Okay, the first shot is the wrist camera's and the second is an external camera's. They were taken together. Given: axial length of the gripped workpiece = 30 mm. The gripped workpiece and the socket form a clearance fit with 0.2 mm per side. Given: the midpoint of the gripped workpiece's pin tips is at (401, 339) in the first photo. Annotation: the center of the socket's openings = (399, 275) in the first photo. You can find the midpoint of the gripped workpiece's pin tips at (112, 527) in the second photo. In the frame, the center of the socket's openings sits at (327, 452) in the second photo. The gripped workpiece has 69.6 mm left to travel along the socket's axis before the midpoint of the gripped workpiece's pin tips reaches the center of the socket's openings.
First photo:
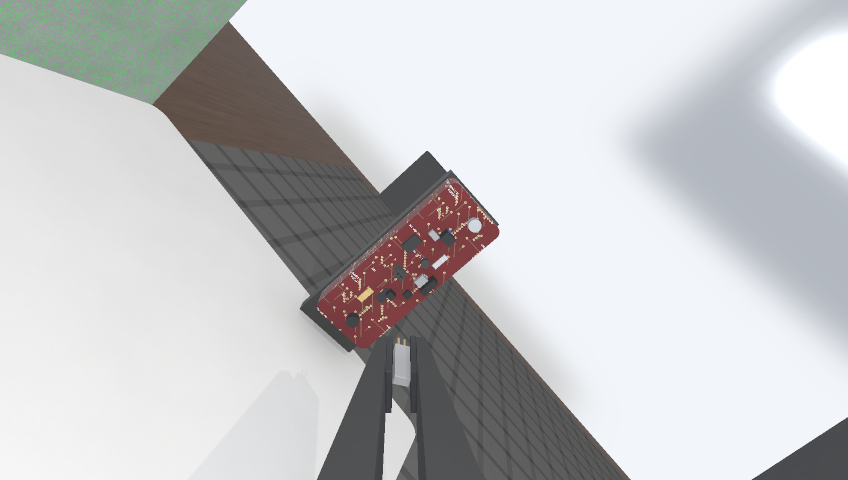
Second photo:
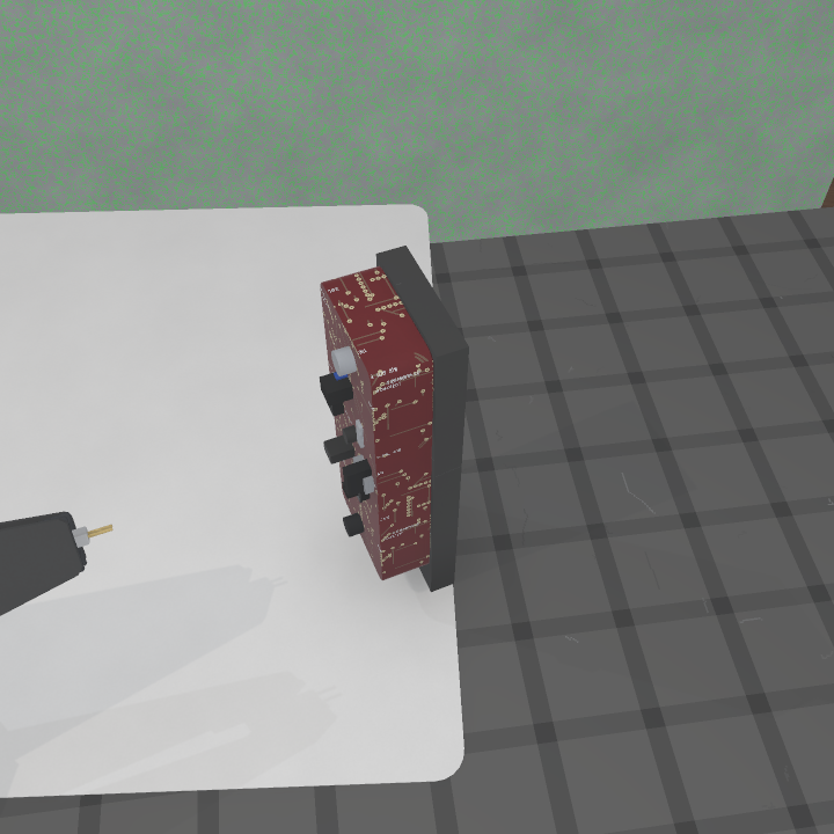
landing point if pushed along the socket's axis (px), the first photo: (401, 276)

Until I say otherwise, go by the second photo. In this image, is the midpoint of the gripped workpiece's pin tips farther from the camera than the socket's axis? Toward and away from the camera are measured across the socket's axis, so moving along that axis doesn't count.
no

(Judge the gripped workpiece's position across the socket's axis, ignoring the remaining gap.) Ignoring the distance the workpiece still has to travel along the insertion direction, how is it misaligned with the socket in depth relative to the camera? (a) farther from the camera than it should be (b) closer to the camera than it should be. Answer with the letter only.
b
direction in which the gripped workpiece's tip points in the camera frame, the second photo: [0.93, -0.29, 0.25]
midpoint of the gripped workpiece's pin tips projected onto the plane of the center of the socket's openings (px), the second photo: (328, 455)

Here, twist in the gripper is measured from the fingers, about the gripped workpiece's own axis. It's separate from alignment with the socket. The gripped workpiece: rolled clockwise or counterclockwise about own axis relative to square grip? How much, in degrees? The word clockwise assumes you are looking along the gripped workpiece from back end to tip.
Hard to tell from this view: somewhere between 48 degrees clockwise and 11 degrees clockwise. A closer look or another angle would help.

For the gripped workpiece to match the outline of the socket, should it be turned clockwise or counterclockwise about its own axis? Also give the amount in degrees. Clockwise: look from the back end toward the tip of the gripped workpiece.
Unclear from this view: probably between 53 degrees clockwise and 16 degrees clockwise. I'd look again from closer, or from another side.
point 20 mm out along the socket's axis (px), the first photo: (399, 289)
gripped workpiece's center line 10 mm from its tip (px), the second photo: (79, 537)

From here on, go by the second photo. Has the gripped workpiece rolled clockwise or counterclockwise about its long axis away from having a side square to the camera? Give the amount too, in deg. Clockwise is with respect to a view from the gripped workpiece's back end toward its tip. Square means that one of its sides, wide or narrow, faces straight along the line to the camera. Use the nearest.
Can't tell exactly from this view: somewhere between 56 degrees clockwise and 10 degrees clockwise. A closer look or another angle would help.

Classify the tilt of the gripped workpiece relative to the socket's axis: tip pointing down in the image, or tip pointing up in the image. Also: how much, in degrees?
down, 1 degree
